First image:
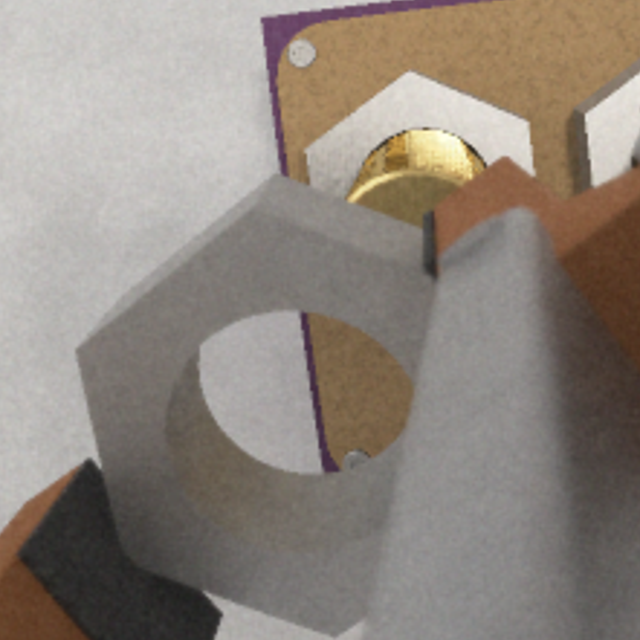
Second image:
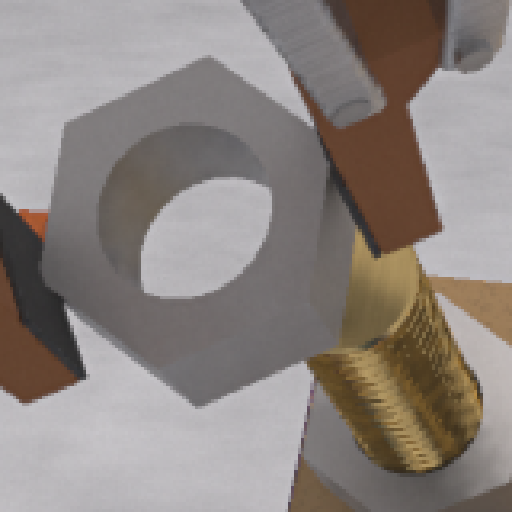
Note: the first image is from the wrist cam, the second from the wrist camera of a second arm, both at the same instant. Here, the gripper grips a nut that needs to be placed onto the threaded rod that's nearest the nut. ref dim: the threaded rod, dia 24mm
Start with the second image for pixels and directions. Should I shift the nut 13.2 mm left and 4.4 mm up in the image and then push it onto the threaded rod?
No. That move goes the wrong way. Tilt the nut's tail end 3° up in the image, pivoting on its leading end. Shift the nut 13.2 mm right and 4.4 mm up in the image. Then guide it straight on.

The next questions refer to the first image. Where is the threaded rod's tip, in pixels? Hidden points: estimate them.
(416, 261)

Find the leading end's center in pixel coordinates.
(310, 370)

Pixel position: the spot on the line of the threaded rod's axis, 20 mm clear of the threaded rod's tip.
(412, 292)

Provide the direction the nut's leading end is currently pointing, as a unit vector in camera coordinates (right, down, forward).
[-0.02, -0.10, 1.00]

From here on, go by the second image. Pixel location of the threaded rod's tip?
(343, 281)

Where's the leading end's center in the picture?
(221, 259)

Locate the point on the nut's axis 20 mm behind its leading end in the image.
(184, 211)

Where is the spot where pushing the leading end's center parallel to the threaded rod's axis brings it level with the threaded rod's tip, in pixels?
(260, 315)

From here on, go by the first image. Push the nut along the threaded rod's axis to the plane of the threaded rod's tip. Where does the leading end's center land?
(328, 325)
